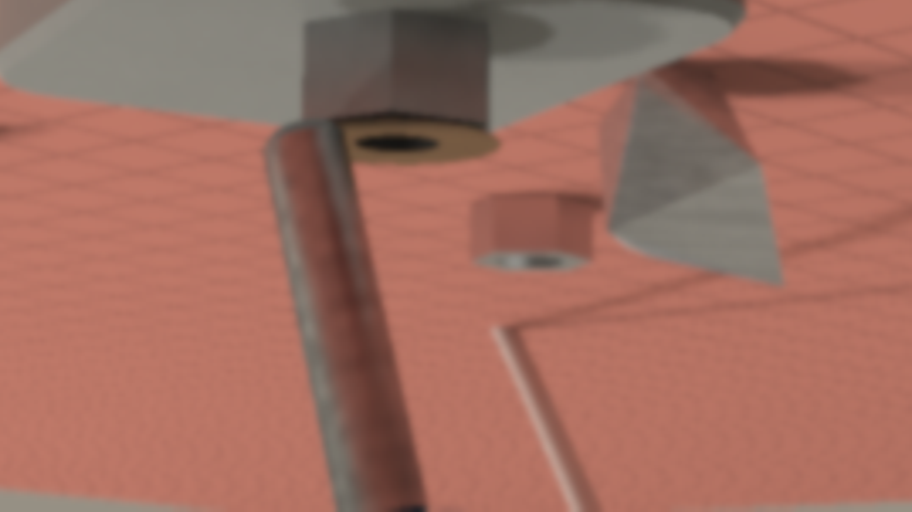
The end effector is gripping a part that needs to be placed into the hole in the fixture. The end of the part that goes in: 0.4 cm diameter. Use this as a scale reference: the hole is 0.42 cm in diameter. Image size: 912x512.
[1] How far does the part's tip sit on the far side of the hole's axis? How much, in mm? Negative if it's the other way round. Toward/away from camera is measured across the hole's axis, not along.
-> -4.7
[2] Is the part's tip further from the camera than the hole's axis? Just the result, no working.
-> no
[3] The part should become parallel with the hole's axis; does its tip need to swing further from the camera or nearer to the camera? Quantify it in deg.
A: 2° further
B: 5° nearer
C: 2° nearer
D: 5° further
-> B
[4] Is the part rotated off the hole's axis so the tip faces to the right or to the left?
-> left
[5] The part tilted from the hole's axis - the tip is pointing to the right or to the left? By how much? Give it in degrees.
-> 14° left
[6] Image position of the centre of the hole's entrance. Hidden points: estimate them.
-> [397, 142]
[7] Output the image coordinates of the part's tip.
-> [300, 129]
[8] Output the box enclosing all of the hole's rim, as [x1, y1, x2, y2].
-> [354, 133, 440, 151]
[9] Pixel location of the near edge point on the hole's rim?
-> [398, 133]
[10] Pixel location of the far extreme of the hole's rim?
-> [396, 151]
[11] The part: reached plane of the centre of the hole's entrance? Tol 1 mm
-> yes
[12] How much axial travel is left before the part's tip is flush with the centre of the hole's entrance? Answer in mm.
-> 0.5 mm
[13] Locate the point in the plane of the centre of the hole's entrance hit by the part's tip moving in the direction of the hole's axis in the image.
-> [300, 118]
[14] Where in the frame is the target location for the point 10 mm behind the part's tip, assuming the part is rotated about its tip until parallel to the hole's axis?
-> [294, 353]
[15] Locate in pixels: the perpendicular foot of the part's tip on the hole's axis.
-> [397, 153]
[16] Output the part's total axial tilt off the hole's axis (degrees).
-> 14
